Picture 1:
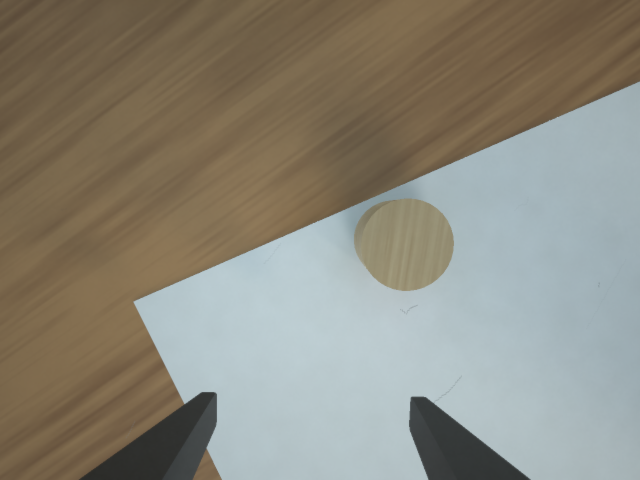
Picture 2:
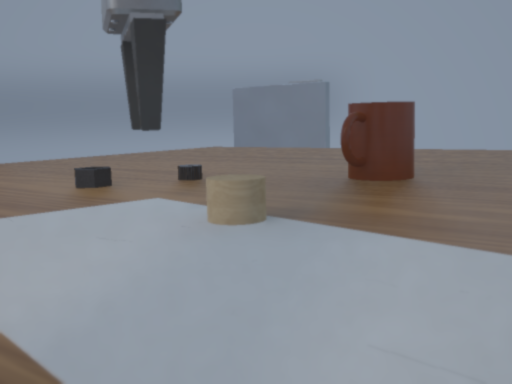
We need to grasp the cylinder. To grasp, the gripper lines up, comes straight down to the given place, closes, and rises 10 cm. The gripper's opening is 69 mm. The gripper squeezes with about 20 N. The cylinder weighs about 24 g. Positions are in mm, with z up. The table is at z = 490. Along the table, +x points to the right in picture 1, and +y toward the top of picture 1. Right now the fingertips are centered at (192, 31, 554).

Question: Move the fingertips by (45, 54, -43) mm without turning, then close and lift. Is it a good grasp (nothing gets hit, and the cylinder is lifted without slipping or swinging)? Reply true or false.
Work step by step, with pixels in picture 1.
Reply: Open fingertips: (336, 243) and (482, 247)
Their height above the table: 21 mm
Way in: clear.
The fingers overlap it by 9 mm from their tips.
Width at the pads: 41 mm
Once gripped, the pads press on it head-on.
Weight: about 24 g
Center of mass: (399, 242), 1 mm horizontally from the middle of where it's gripped
The pads can hold that.
Answer: true
